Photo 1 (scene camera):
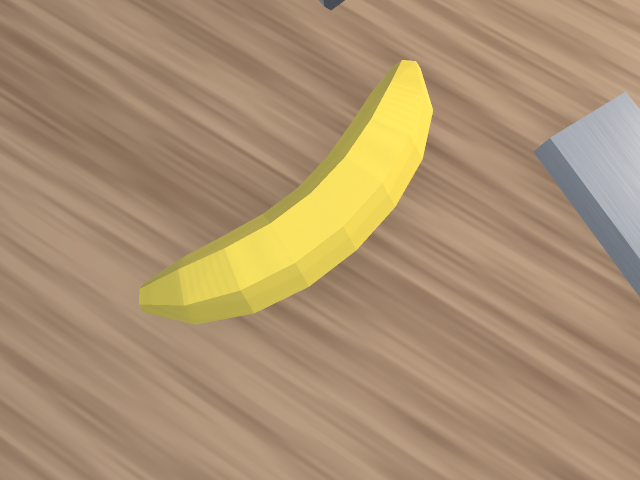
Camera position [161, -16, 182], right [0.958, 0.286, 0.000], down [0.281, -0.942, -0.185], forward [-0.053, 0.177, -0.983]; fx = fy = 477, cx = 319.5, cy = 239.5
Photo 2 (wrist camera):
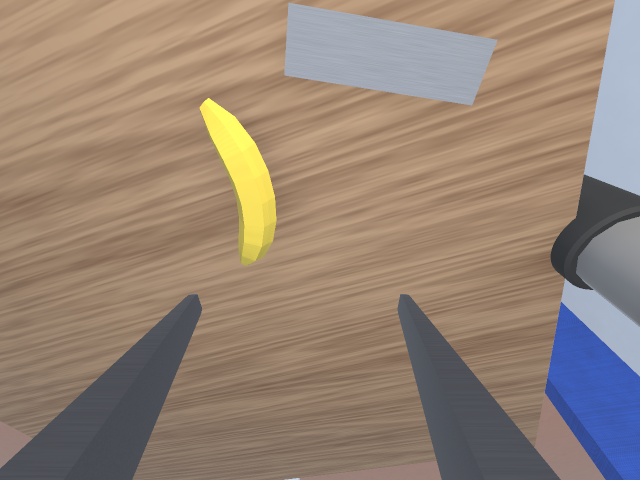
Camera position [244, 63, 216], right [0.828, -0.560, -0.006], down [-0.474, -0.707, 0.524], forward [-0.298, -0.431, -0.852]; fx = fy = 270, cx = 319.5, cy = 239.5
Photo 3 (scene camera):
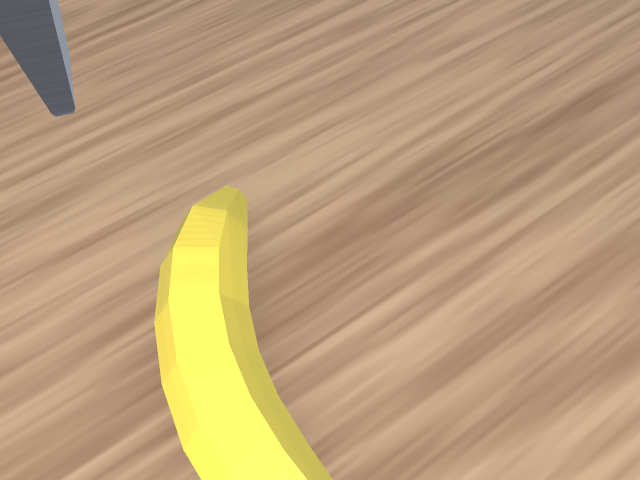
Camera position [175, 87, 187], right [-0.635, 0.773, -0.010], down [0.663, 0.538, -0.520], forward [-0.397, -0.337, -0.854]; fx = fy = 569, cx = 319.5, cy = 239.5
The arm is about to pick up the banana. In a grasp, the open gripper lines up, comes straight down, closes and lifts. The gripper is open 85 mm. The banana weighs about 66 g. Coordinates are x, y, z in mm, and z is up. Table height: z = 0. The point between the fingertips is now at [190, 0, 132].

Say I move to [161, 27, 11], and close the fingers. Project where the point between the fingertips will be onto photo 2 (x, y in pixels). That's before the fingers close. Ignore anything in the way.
[260, 186]

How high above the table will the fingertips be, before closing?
11 mm

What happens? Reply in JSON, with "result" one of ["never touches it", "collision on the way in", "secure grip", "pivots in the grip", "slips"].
{"result": "secure grip"}

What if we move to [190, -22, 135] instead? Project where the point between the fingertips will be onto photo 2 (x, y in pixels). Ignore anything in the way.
[327, 336]

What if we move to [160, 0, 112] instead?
[255, 297]

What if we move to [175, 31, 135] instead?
[219, 272]

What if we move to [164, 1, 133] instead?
[249, 324]

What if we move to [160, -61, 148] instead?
[321, 420]

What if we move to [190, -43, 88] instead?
[344, 293]

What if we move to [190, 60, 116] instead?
[208, 174]
